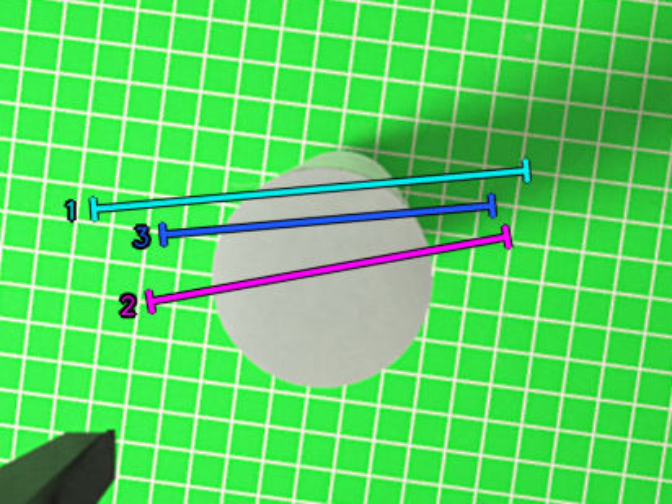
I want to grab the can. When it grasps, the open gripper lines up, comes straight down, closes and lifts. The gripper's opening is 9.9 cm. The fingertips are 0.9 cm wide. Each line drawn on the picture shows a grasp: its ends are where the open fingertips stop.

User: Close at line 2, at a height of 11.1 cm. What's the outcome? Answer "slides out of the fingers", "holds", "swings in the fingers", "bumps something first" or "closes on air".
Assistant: holds
